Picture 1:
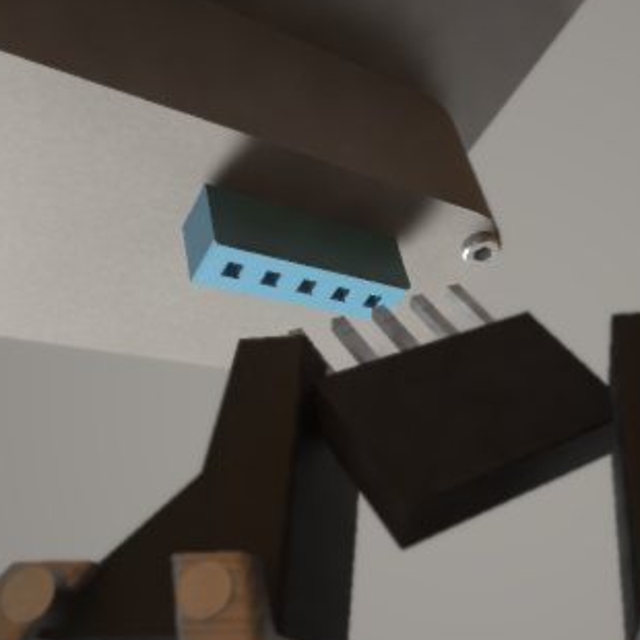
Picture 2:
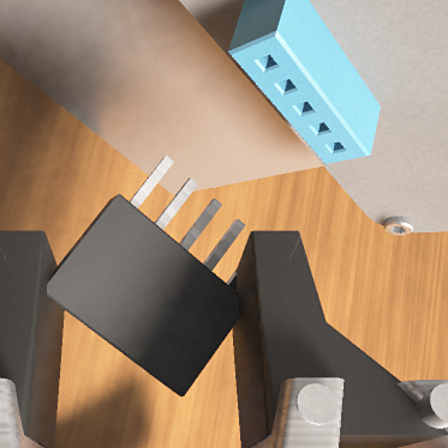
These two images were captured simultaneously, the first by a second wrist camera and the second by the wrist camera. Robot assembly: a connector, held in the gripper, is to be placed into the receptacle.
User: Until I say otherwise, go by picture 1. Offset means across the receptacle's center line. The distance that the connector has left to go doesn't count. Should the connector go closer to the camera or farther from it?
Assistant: Farther

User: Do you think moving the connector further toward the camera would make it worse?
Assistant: Yes

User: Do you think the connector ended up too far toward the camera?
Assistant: Yes

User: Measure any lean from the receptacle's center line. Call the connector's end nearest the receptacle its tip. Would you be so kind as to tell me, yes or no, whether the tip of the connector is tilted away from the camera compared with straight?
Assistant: Yes

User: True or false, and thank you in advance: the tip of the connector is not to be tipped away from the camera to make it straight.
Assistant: True

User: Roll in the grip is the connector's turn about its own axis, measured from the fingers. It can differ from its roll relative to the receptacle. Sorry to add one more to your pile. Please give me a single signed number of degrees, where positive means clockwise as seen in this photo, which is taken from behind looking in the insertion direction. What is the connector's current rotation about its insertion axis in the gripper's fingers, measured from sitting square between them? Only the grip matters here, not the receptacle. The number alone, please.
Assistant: 19

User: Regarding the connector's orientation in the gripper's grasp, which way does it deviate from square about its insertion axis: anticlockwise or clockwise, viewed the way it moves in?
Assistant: Clockwise

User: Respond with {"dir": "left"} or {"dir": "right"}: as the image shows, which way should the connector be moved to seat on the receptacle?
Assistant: {"dir": "left"}

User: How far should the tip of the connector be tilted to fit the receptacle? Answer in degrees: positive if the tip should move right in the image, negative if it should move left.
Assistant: +18°

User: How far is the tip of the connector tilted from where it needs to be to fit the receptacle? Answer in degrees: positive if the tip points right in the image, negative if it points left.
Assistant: -18°

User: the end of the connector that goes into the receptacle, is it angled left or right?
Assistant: left

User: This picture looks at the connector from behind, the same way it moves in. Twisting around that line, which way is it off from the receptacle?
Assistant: Counterclockwise.

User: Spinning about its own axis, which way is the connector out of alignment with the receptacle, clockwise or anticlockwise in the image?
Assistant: It's out anticlockwise.

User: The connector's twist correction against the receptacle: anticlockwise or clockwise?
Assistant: The twist correction is clockwise.
